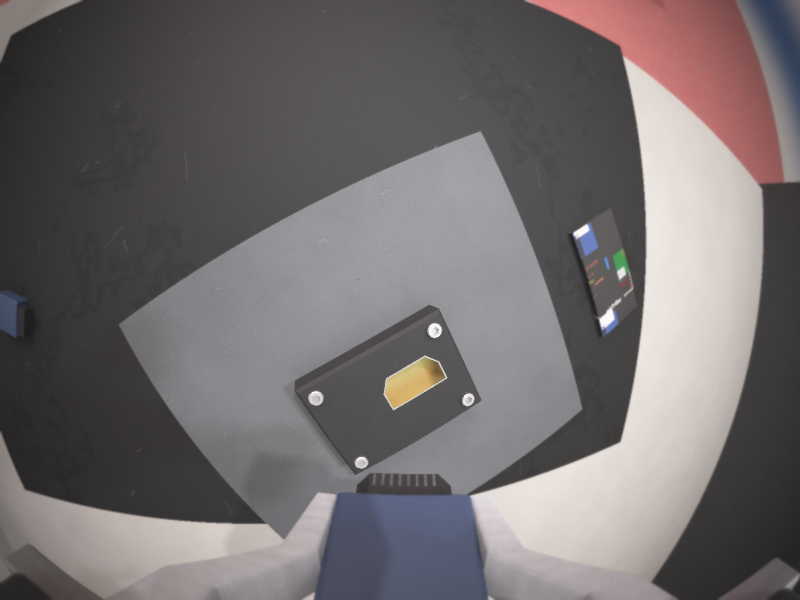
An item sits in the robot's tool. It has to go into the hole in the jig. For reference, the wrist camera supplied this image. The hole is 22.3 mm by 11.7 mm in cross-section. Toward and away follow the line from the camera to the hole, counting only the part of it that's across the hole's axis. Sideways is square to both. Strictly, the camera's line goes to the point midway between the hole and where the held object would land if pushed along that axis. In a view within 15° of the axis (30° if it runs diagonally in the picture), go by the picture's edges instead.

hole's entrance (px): (413, 380)
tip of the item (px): (404, 488)
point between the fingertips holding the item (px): (403, 518)
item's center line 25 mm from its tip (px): (401, 582)
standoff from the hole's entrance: 48 mm
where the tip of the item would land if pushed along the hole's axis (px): (368, 406)

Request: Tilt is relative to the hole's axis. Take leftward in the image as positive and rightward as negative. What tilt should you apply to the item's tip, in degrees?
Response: 18°

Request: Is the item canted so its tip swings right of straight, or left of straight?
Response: Right

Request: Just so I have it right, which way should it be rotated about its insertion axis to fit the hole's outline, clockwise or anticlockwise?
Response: Anticlockwise

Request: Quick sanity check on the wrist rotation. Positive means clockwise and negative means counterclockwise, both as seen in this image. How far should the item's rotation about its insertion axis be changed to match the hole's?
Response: -27°
